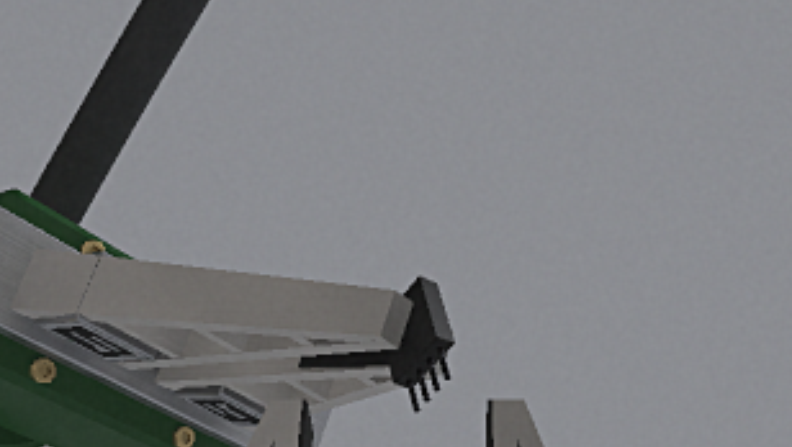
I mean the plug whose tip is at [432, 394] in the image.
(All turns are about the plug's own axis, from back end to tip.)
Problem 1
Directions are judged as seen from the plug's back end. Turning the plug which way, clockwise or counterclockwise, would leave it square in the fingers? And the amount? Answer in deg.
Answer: 12 degrees counterclockwise
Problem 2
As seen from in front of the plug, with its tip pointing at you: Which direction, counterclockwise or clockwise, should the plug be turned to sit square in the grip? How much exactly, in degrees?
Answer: 12 degrees clockwise
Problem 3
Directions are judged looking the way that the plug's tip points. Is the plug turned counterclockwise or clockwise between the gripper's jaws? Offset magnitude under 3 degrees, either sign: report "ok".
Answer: clockwise
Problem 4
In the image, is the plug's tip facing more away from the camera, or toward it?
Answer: toward
